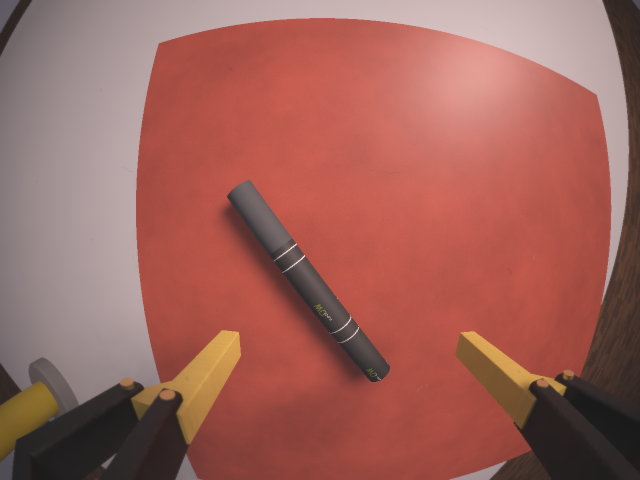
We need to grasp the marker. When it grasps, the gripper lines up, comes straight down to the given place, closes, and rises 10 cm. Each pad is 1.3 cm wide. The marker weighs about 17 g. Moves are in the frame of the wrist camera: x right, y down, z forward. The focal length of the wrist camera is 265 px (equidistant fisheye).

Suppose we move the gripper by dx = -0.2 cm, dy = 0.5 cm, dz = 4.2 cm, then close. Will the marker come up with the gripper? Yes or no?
Yes
